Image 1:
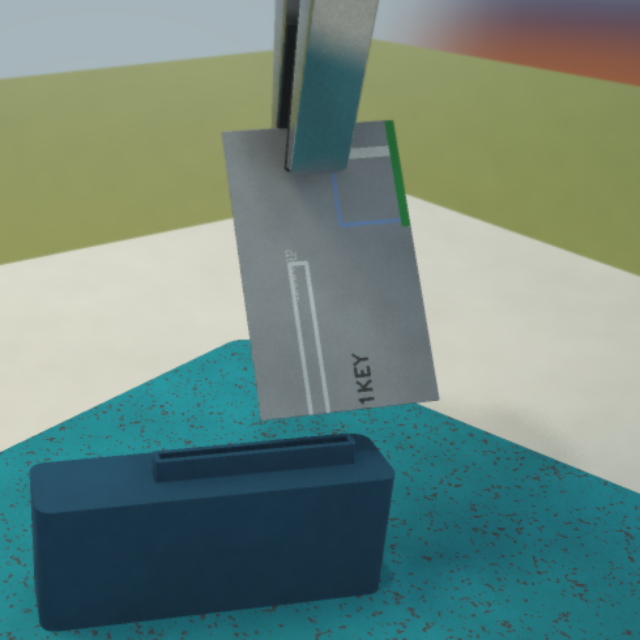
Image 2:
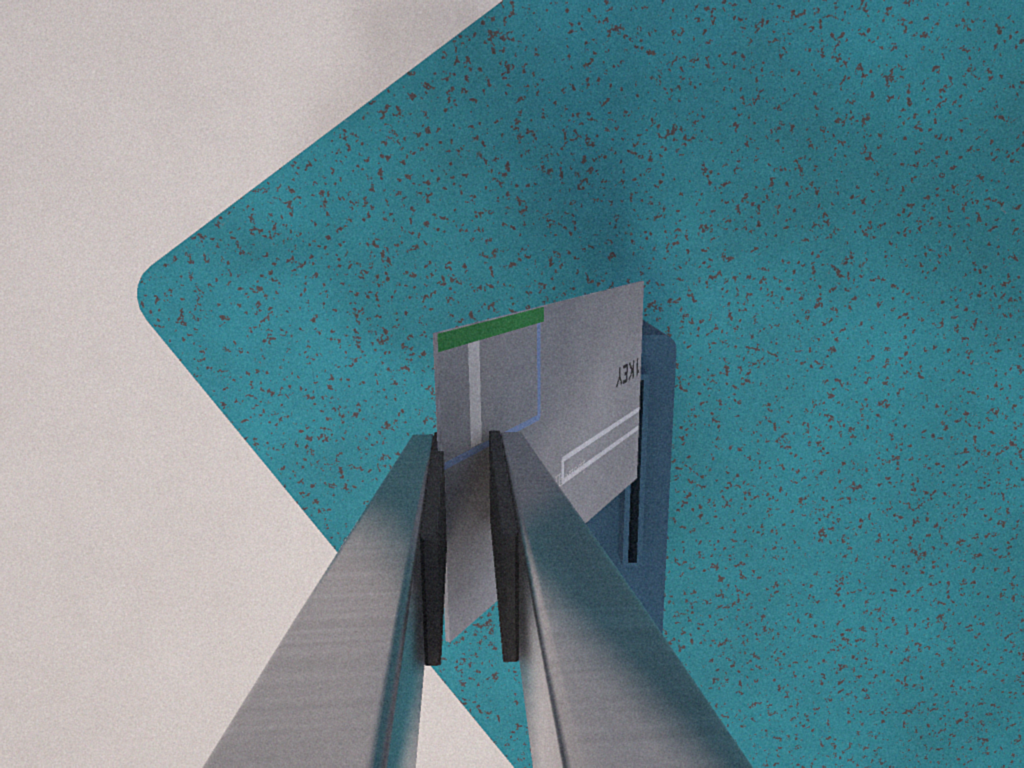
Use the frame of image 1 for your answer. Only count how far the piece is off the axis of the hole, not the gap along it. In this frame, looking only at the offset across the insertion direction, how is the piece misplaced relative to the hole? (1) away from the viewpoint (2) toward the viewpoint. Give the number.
1
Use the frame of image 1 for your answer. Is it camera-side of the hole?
No.
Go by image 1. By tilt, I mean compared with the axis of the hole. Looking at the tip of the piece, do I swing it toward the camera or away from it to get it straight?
Away
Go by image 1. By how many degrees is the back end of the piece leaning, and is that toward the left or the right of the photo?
13.4°, toward the left.
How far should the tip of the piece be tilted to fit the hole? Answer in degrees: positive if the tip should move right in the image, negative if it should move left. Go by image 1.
-13.4°
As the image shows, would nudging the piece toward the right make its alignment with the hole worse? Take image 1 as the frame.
Yes
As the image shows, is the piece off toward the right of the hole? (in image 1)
Yes
